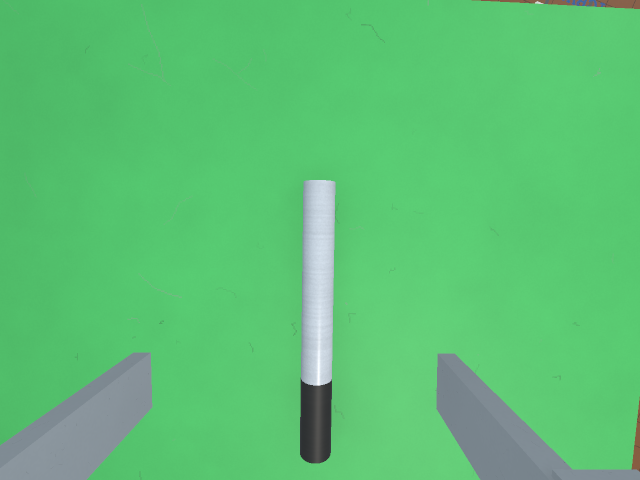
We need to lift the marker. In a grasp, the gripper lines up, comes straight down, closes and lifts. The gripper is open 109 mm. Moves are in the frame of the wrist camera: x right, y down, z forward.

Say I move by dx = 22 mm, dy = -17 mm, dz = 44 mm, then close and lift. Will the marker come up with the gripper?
Yes.
